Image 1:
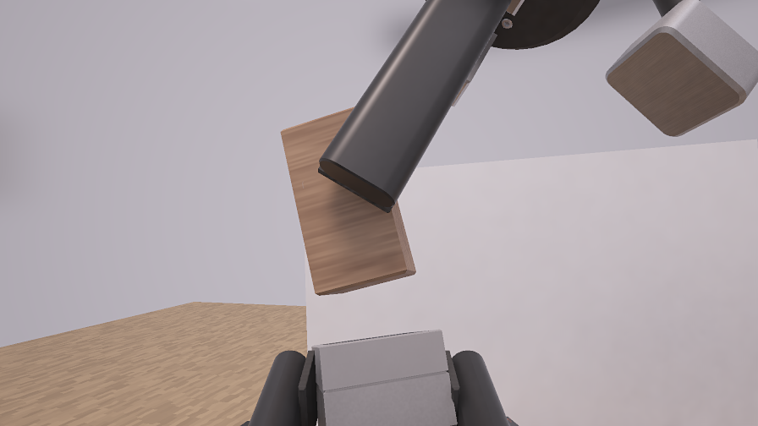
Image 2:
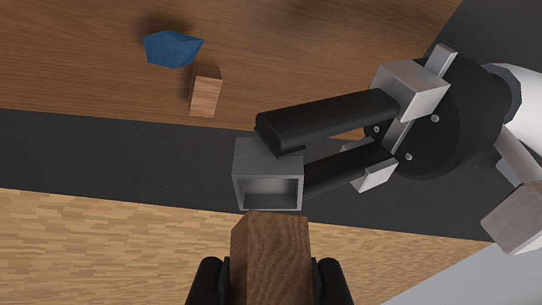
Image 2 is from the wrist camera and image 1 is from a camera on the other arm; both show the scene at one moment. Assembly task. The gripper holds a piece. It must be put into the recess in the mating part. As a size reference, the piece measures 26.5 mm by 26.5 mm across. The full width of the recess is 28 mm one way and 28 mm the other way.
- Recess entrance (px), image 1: (370, 338)
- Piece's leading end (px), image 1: (370, 284)
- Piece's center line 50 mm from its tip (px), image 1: (334, 134)
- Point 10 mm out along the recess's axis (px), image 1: (366, 303)
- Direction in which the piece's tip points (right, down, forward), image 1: [0.24, 0.95, -0.20]
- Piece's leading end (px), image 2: (267, 222)
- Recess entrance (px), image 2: (268, 194)
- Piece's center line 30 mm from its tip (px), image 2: (268, 295)
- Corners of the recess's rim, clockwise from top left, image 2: (236, 178), (298, 178), (297, 208), (243, 208)
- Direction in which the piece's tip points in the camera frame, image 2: [-0.02, -0.85, 0.53]
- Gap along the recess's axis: 15.5 mm
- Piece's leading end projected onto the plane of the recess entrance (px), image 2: (268, 192)
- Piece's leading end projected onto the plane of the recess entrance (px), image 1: (377, 337)
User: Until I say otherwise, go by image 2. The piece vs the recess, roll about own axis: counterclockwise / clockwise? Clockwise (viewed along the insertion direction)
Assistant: Clockwise
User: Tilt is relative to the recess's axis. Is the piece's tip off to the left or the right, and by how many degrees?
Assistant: The left, 2.7°
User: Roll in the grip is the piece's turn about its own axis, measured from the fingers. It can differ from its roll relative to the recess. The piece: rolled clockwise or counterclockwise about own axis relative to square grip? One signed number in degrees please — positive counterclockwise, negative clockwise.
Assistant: -21.1
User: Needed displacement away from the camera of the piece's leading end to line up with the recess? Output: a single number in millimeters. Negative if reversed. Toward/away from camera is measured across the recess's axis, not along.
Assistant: 2.0
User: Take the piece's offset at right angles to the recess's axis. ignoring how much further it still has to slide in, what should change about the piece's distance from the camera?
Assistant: make it farther
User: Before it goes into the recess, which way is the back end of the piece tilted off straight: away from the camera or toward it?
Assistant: The back end is tilted 7.0° away from the camera.
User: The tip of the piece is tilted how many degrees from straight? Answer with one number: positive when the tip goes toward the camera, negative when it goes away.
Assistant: +7.0°
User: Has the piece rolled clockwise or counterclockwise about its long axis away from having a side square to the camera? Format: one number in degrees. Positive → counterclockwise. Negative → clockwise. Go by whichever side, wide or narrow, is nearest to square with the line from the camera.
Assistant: -21.2
